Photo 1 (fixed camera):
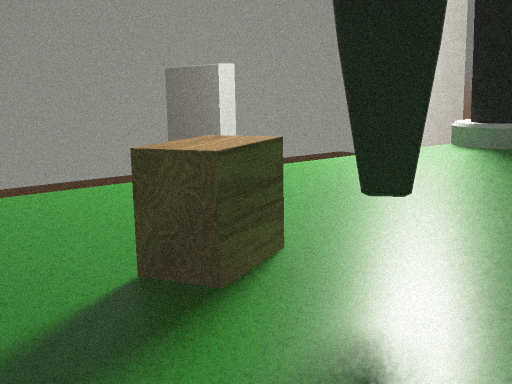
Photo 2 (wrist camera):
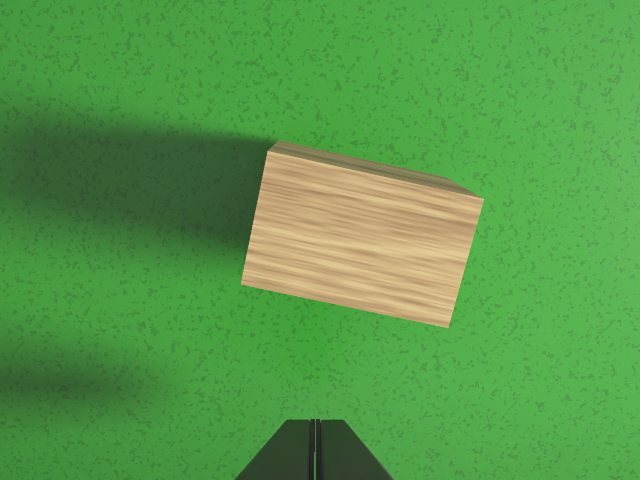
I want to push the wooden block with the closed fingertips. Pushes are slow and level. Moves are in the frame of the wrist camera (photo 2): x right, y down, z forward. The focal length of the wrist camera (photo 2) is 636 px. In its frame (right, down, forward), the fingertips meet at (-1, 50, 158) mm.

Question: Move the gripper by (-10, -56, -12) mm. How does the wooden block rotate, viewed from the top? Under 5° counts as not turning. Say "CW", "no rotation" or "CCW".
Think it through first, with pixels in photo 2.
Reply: The push goes from (315, 441) to (271, 215).
In photo 2, it goes mostly up.
The center of mass is at (355, 224). Projected to the push's height, it's at (356, 229).
The push's line passes left of the center of mass.
Pushing up, left of the center of mass, turns it clockwise.
Answer: CW

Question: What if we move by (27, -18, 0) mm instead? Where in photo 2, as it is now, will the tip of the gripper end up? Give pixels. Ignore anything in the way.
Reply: (422, 370)

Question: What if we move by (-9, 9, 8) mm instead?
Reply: (279, 466)
